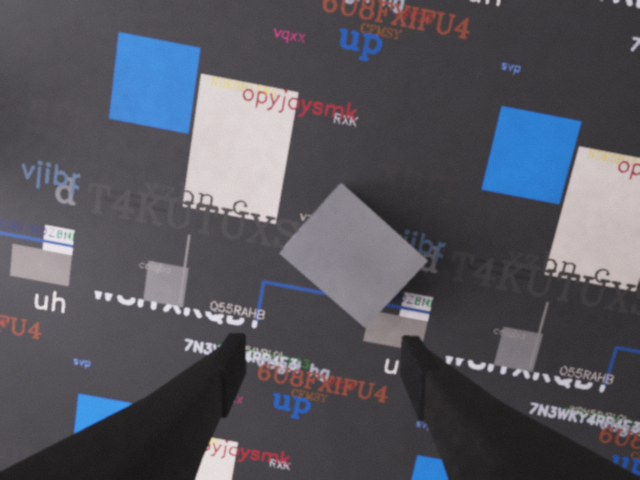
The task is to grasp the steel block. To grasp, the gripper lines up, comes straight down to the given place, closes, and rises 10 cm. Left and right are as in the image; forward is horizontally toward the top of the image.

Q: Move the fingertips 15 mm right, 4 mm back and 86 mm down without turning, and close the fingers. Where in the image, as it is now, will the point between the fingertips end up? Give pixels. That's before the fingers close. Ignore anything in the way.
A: (348, 299)

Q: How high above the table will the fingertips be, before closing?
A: 27 mm

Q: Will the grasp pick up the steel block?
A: No.
